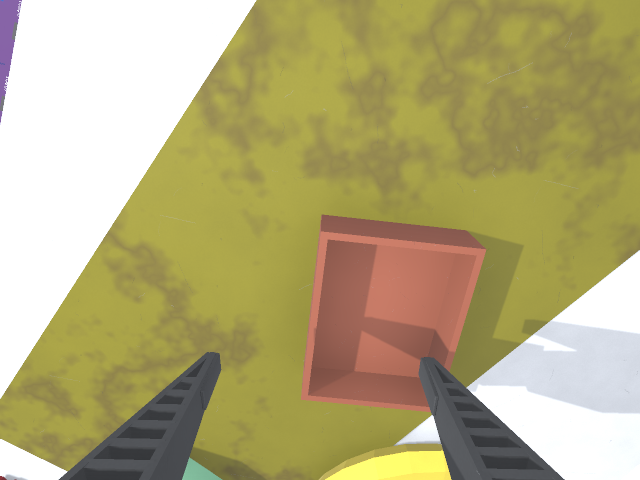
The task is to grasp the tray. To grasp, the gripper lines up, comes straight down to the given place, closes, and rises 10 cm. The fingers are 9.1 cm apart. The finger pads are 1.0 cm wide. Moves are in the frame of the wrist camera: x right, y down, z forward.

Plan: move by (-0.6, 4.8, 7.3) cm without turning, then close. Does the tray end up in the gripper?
No.
